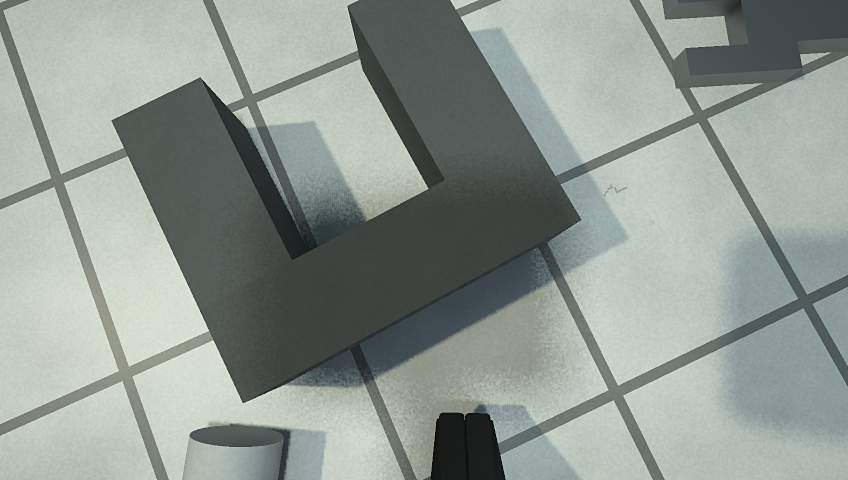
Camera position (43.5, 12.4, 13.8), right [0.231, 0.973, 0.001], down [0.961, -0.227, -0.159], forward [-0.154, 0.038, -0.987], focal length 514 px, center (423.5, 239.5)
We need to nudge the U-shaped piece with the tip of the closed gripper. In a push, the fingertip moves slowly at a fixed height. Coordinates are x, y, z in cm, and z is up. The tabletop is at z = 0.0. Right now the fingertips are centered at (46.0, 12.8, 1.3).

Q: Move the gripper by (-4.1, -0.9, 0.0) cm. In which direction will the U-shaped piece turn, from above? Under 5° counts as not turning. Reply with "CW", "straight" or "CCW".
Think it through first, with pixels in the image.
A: The push goes from (463, 421) to (387, 260).
In the image, it goes mostly up.
The center of mass is at (361, 204).
The push's line passes through the center of mass.
Pushing up, through the center of mass, slides it with almost no turn.
Answer: straight
